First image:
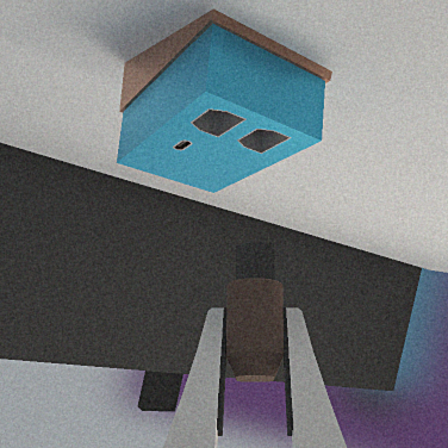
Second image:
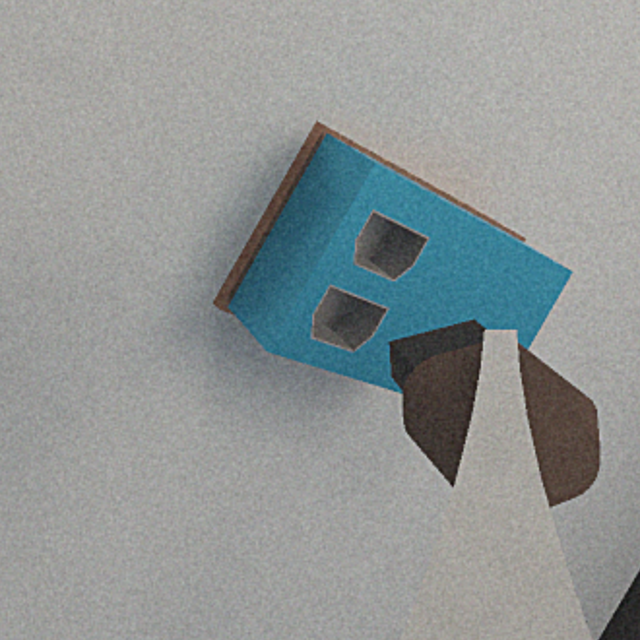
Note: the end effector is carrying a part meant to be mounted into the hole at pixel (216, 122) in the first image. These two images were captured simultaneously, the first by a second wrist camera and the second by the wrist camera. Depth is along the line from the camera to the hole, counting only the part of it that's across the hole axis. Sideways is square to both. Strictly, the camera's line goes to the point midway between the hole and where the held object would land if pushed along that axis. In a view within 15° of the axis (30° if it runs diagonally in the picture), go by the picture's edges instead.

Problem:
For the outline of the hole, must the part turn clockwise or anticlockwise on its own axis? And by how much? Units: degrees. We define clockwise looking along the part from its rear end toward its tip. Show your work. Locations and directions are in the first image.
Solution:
Across its tip, its midline runs from (236,251) to (273,251)
Matched to the hole, that would run from (239,247) to (269,255)
So it's rolled about 35° anticlockwise
=> 35 degrees clockwise
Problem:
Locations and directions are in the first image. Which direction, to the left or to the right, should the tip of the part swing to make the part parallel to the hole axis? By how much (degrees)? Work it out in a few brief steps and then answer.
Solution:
Tip at (254,251)
30 mm back along its center line: (254,347)
If it were straight, that would be at (247,348)
The difference has a component of 7.0 px to the right
At about 3.35 px/mm, that's 7.0 / 3.35 = 2.1 mm
Its rear end leans asin(2.1 / 30) = 4° that way, so its tip points to the left
=> 4 degrees right
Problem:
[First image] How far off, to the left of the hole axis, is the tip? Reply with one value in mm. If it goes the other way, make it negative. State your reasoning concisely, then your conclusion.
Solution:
Tip at (254,251), hole at (216,122)
Gap along the axis ≈ 45.2 mm
Pushed straight in, it lands at (265,117)
Its miss has a component of 49.1 px to the right
Scale that way ≈ 3.02 px/mm
Offset = 49.1 / 3.02 = 16.3 mm
=> -16.3
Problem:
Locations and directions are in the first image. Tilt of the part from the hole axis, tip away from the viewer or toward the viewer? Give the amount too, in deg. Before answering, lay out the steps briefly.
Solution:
If it were straight, the part would be seen about 76° from end-on
It's seen about 70° from end-on
Its rear end leans 76 - 70 = 6° toward the viewer, so its tip points away from the viewer
=> 6 degrees away
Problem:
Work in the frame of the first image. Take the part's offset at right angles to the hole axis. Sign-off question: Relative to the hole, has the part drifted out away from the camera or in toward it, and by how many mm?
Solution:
In toward the camera, 6.9 mm
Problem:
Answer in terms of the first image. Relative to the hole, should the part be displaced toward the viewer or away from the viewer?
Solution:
Away from the viewer
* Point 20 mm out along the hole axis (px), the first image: (210,178)
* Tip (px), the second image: (433,357)
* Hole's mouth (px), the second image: (346,321)
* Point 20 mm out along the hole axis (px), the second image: (390,362)
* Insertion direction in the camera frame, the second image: [-0.60, -0.36, 0.72]
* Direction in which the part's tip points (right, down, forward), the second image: [-0.51, -0.31, 0.80]
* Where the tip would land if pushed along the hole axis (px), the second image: (320,261)
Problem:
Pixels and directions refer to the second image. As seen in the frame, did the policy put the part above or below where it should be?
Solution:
Above
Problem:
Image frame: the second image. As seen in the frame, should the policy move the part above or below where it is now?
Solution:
Below
